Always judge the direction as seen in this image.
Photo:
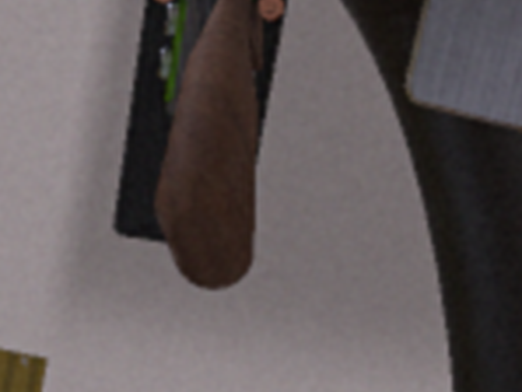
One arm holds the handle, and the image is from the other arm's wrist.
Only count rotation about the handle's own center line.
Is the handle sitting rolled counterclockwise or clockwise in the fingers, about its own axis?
counterclockwise
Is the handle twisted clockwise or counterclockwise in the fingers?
counterclockwise
